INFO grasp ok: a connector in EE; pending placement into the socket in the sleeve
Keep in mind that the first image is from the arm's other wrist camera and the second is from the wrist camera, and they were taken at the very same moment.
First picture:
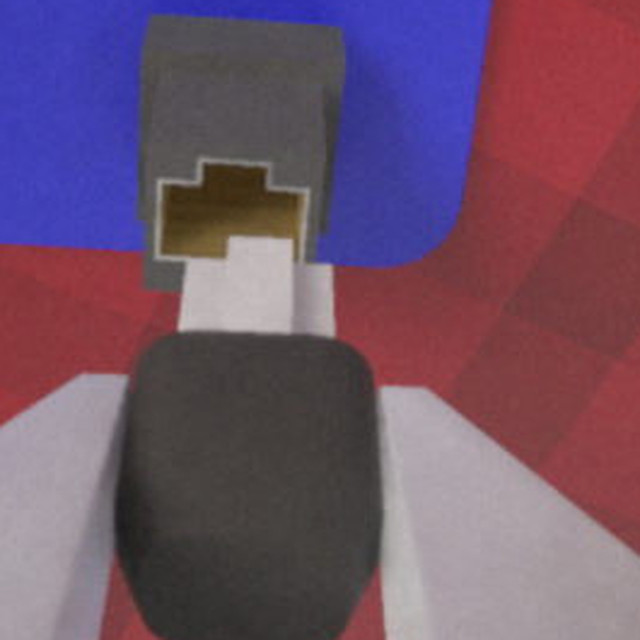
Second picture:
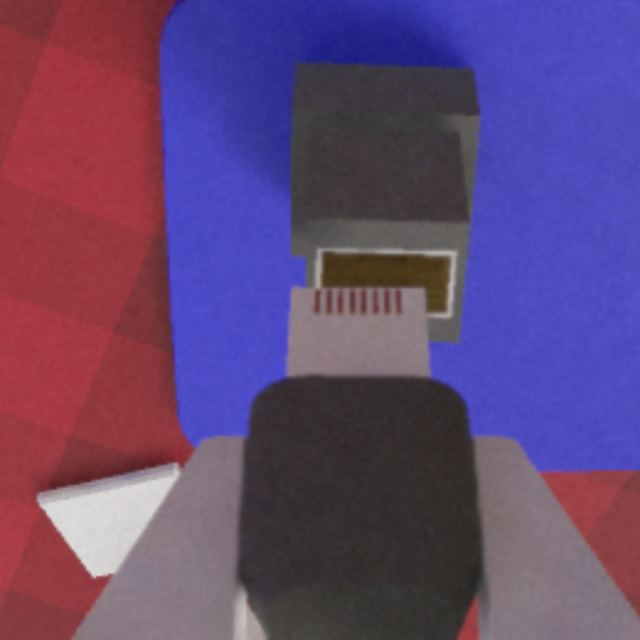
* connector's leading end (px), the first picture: [258, 295]
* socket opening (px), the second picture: [385, 283]
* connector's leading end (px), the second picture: [358, 315]
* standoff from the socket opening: 8 mm
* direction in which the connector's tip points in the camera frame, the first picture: [0.04, -0.58, 0.81]
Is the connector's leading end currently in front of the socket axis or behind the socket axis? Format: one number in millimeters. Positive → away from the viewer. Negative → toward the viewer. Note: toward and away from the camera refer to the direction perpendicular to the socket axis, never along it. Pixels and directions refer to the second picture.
-2
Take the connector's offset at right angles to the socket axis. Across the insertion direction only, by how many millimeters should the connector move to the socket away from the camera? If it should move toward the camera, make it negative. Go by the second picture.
+2 mm
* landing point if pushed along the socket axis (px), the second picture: [357, 263]
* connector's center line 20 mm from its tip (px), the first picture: [251, 443]
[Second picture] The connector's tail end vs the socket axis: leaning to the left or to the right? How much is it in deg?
0°
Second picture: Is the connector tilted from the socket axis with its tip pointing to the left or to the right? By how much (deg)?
0°
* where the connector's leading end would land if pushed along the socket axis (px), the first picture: [259, 248]
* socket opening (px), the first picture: [231, 224]
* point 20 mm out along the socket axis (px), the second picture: [389, 428]
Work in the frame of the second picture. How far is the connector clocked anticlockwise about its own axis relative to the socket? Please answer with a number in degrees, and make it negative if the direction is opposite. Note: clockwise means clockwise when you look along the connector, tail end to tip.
2
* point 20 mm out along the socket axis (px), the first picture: [220, 354]
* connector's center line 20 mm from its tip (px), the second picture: [359, 474]
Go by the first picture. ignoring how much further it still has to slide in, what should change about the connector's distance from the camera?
make it closer
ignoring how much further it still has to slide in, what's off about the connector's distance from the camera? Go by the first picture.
it's too far
